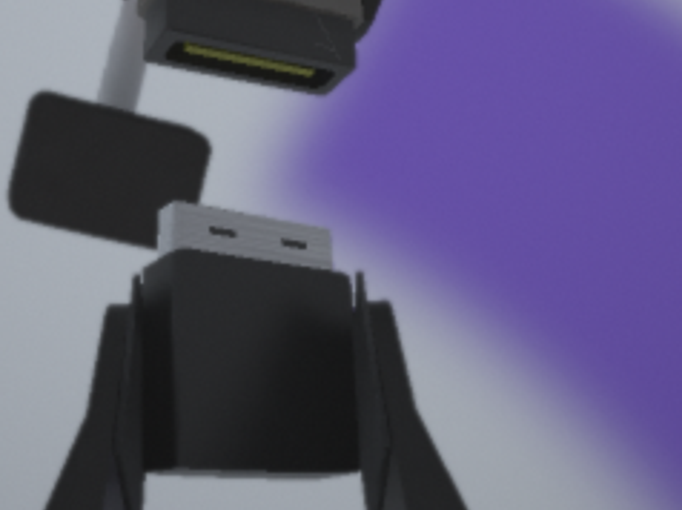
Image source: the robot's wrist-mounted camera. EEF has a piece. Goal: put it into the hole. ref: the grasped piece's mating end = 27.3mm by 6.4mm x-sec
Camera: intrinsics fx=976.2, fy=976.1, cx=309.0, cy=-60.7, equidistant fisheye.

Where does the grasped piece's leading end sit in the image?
(247, 221)
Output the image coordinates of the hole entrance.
(251, 66)
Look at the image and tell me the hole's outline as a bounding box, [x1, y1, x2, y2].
[165, 42, 334, 87]
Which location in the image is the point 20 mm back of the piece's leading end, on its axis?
(250, 351)
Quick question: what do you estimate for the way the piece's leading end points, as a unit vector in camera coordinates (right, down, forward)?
[-0.04, -0.81, 0.58]
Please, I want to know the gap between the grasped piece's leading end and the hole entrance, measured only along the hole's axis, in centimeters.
2.53
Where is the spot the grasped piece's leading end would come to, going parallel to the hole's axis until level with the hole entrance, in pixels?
(245, 72)
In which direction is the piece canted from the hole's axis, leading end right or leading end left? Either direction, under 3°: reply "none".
none
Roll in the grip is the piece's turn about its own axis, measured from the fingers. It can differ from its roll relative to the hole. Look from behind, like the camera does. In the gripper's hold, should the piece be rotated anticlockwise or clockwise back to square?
It should be rotated anticlockwise by 30.4 degrees.
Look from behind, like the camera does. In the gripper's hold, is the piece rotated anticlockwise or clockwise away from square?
It's rotated clockwise by 30.4 degrees.
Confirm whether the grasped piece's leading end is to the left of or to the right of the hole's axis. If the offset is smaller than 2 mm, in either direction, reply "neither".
neither
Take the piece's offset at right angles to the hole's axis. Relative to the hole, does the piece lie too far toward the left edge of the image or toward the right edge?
It lies too far toward the left edge.
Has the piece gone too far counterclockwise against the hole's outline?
No
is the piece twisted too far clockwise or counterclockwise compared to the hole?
clockwise
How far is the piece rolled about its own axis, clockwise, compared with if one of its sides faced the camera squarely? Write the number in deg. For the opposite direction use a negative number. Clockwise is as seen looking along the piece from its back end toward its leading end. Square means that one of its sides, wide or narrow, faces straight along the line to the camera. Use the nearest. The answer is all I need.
30.5
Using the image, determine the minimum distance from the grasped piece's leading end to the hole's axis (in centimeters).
0.23
